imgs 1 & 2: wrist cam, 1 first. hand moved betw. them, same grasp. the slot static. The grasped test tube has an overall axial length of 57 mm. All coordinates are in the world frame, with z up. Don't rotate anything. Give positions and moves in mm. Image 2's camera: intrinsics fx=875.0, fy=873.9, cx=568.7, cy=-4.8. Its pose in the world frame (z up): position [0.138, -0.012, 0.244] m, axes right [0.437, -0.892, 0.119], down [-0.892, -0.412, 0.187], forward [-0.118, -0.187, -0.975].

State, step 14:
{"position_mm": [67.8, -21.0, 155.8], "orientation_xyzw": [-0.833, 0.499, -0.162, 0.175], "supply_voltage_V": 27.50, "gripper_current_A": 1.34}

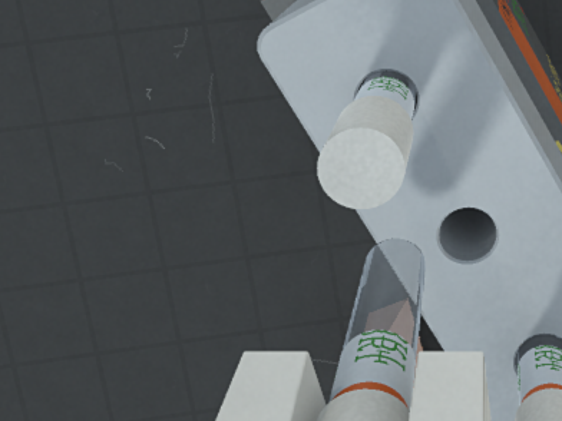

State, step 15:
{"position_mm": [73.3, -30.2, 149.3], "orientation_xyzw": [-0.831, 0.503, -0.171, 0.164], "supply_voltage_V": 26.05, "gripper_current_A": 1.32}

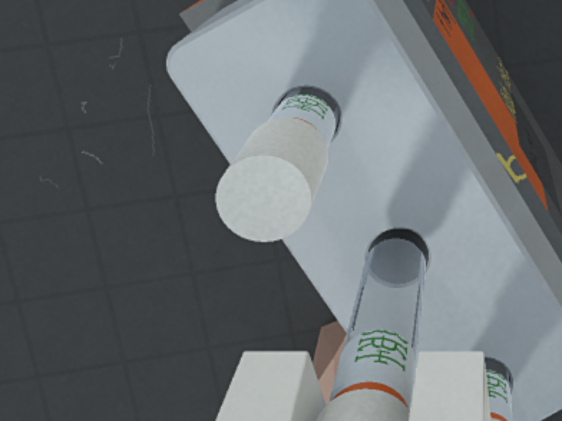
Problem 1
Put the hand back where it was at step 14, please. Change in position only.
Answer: [-5.5, 9.2, 6.5]
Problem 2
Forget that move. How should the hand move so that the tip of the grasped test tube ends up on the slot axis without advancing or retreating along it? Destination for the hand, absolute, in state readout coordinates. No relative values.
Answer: [71.4, -31.0, 149.3]
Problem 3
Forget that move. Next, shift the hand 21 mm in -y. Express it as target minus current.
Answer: [0.0, -21.0, 0.0]
